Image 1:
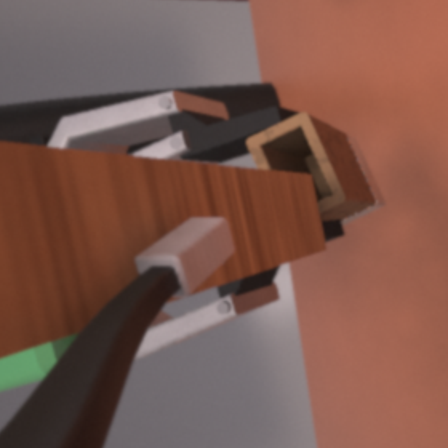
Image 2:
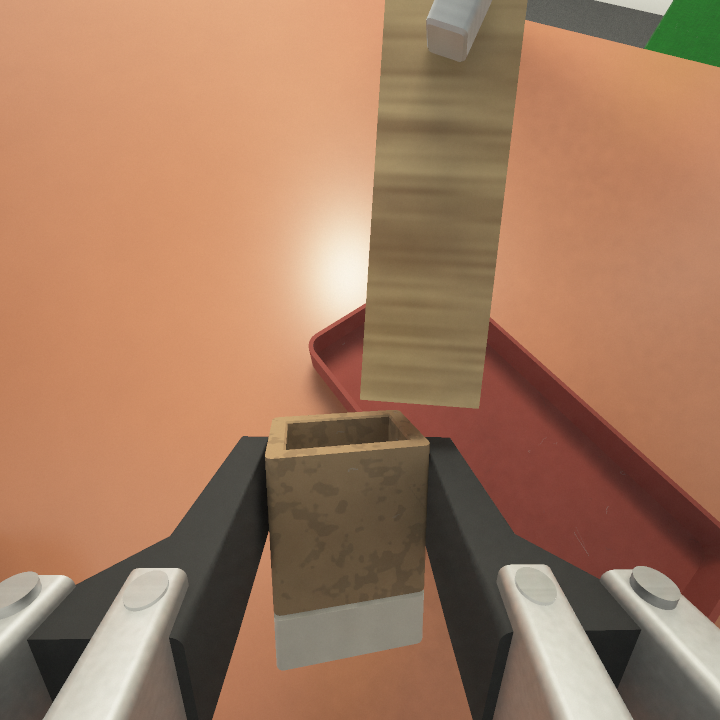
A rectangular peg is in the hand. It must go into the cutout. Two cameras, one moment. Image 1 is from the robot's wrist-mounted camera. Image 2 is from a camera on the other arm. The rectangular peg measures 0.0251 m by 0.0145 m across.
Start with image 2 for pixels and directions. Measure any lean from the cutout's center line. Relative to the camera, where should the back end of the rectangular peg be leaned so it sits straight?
Toward the camera
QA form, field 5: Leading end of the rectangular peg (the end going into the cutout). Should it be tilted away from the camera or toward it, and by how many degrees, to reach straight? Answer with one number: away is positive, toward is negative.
2°
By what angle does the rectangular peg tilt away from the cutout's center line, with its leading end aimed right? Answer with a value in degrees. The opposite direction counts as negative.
-3
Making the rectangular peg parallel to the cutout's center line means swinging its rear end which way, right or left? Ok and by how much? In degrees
Left, 3°
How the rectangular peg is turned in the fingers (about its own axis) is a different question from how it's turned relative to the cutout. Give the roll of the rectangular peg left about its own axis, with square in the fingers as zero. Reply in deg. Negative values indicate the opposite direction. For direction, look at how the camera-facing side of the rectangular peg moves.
-10
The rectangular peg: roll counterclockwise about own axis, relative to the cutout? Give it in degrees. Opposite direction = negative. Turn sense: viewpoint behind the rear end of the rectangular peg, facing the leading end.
-15
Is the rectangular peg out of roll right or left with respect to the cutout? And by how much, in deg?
Left, 15°
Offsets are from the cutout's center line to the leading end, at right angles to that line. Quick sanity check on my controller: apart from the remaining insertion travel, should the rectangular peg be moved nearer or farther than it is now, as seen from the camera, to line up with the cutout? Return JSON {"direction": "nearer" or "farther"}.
{"direction": "nearer"}
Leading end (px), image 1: (297, 216)
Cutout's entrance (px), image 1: (295, 169)
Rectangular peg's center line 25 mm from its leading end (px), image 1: (258, 220)
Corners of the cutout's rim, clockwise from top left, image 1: (259, 145), (300, 125), (332, 194), (290, 214)
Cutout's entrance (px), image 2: (343, 429)
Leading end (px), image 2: (415, 395)
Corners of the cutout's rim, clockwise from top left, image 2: (287, 421), (388, 414), (408, 438), (285, 449)
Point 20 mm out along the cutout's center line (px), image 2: (343, 345)
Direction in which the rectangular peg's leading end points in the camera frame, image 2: [-0.06, 0.99, 0.15]
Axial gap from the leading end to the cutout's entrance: 8.2 mm
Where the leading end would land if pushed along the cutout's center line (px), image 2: (414, 428)
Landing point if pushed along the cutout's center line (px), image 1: (308, 216)
